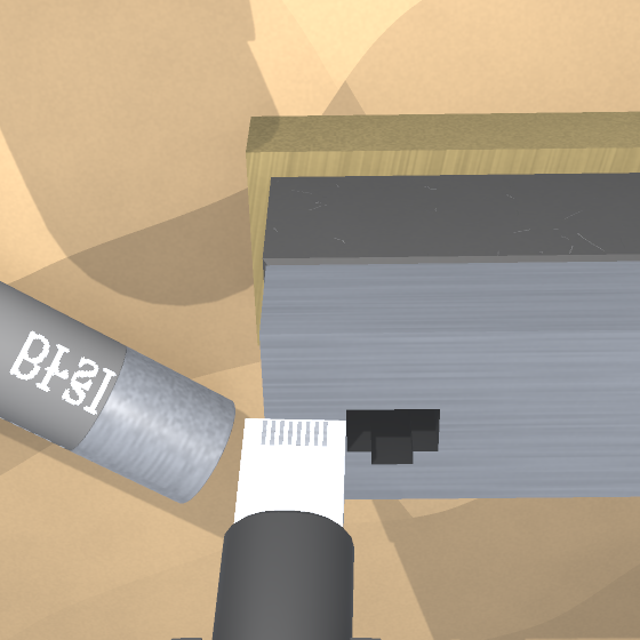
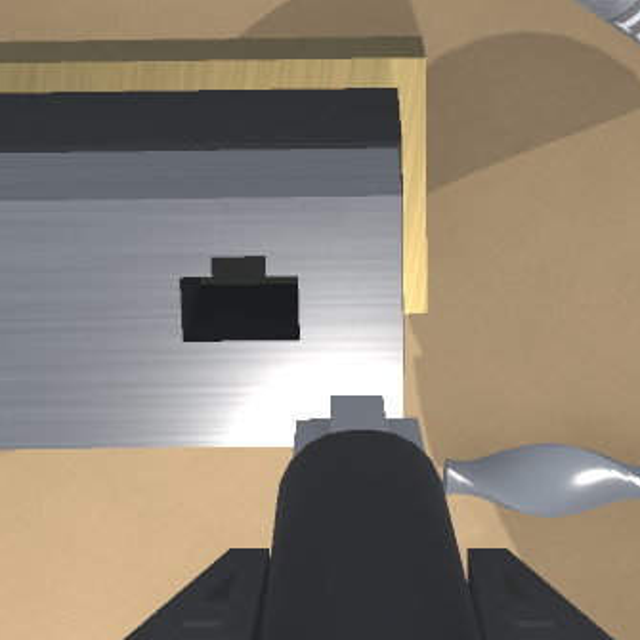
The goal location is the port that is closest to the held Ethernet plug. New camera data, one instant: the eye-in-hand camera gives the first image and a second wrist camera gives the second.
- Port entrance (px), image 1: (392, 430)
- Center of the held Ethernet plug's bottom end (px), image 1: (296, 435)
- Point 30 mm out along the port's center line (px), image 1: (404, 606)
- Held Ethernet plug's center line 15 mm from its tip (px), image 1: (289, 544)
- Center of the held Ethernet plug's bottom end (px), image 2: (356, 451)
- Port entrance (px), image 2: (240, 309)
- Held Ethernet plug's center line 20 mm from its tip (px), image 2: (362, 531)
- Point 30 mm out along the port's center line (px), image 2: (205, 461)
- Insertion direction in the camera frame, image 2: [0.00, -0.23, 0.97]
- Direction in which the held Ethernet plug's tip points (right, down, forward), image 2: [-0.03, -0.03, 1.00]
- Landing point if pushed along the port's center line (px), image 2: (357, 391)
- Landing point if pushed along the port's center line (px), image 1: (299, 374)
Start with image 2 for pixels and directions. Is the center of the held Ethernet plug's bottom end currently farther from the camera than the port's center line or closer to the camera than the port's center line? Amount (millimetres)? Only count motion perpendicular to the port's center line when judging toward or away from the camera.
8 mm farther
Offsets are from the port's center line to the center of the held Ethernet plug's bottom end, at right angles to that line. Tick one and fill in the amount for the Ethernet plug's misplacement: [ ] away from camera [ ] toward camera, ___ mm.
Away from camera, 8 mm
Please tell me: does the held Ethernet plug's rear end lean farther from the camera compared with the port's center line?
No
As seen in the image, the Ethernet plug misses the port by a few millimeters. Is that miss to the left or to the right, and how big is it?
To the right, 13 mm
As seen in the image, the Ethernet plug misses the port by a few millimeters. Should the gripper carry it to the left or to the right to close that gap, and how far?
To the left, 13 mm
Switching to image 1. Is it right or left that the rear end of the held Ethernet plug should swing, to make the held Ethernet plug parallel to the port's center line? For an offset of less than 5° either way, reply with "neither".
neither
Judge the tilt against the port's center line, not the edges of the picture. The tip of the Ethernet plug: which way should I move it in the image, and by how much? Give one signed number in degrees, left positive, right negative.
1.9°
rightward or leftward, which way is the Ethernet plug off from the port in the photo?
leftward
